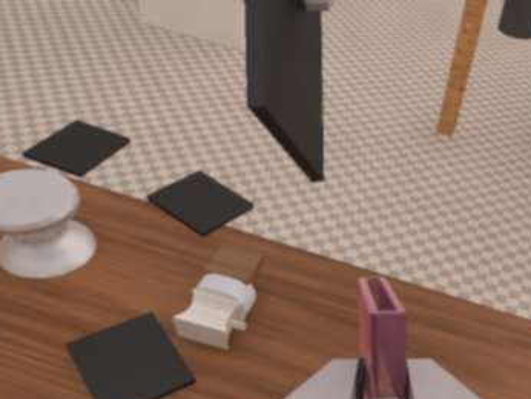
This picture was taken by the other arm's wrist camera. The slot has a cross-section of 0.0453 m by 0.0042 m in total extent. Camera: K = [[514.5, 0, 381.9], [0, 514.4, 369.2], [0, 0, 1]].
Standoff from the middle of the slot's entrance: 33.4 mm
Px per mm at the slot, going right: 3.8
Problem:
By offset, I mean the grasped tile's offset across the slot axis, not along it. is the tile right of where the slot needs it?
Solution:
no
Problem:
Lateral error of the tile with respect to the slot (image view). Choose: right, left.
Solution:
Left
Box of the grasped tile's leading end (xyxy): [246, 106, 324, 182]
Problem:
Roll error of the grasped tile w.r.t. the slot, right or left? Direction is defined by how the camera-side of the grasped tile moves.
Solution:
Left
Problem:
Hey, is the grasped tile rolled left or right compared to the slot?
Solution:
Left
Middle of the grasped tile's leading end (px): (292, 151)
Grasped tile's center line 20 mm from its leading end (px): (291, 63)
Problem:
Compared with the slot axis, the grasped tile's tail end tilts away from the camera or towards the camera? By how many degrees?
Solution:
16.8° away
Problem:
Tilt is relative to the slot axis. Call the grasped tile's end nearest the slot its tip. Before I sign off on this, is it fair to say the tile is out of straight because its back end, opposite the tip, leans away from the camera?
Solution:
Yes
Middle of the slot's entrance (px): (378, 291)
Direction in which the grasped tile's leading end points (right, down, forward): [0.01, 1.00, 0.04]
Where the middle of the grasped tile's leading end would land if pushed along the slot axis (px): (300, 294)
